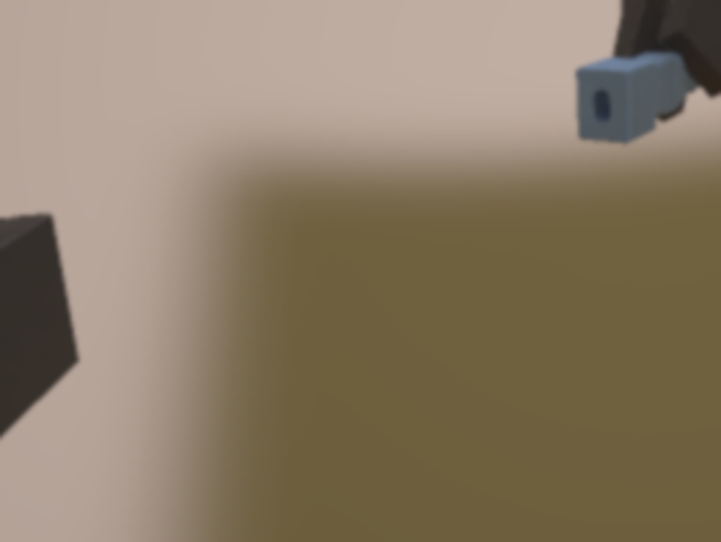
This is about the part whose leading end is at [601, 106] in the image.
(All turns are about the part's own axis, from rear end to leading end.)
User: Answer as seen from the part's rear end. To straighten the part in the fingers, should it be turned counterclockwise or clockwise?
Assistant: clockwise
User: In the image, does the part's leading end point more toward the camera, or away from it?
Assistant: toward
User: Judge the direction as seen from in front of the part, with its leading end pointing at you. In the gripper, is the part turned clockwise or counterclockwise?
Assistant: clockwise
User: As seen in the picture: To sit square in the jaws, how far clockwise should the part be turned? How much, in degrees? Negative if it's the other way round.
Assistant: -28
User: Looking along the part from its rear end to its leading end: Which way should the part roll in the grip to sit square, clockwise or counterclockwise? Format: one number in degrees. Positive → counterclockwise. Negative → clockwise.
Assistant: -28
